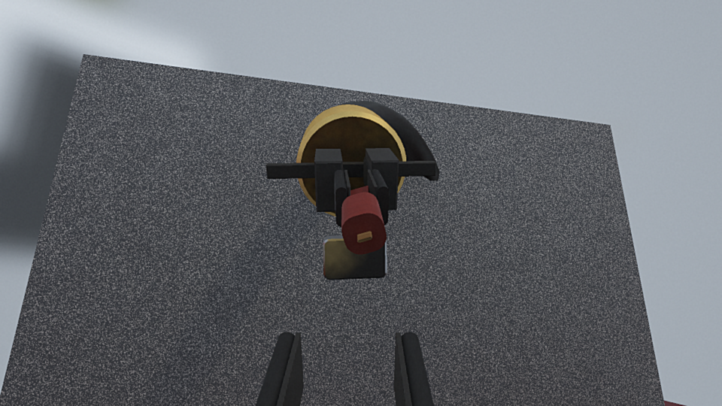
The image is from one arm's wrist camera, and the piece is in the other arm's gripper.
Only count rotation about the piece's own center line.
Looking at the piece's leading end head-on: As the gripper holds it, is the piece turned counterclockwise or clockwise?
Counterclockwise

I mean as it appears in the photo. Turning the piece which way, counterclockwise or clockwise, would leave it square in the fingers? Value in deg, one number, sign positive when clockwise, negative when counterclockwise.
16

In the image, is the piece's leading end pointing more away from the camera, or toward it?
Toward
